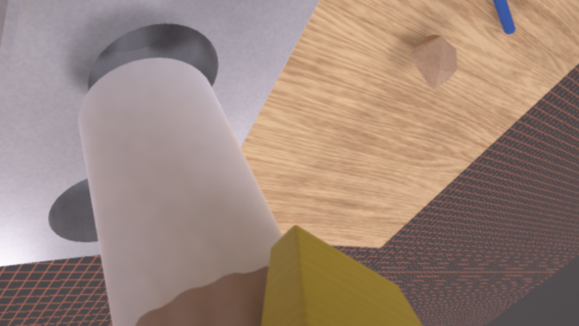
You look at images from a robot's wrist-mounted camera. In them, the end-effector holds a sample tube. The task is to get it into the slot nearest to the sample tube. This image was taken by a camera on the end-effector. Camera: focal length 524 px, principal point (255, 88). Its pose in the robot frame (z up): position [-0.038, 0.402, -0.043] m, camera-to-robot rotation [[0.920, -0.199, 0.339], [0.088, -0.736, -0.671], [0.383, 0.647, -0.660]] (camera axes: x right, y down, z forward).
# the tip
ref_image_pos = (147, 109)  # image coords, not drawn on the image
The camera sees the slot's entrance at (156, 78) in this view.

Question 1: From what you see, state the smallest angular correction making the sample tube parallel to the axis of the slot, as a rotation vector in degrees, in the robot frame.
[3, 2, 0]
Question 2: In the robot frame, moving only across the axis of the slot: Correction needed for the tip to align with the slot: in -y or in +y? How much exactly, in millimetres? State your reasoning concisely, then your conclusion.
Move right ≈ 3.4 mm, along [0.98, 0.22, 0.00]
Move away from the camera ≈ 0.6 mm, along [0.22, -0.98, 0.00]
y: 3.4 × 0.22 + 0.6 × -0.98 = 0.2 mm
Answer: 0.2 mm +y
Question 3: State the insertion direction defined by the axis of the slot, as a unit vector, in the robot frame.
[0.00, 0.00, -1.00]
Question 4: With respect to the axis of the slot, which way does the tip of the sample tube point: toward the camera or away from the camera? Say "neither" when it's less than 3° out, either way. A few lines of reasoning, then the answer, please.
If it were straight, the sample tube would be seen about 46° from end-on
It's seen about 42° from end-on
Its tail end leans 46 - 42 = 4° toward the camera, so its tip points away from the camera
Answer: away
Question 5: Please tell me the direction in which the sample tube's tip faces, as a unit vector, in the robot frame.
[0.04, -0.06, -1.00]
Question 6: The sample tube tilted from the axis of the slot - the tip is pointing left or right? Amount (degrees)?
1° right
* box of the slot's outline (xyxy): [88, 23, 218, 125]
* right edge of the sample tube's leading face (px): (204, 89)
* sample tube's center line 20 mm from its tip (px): (175, 194)
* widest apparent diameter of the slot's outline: 134 px
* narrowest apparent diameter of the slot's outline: 97 px
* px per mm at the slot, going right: 5.4
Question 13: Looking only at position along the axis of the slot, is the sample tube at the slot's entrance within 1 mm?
no
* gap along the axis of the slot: 7.5 mm
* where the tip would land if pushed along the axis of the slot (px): (138, 82)
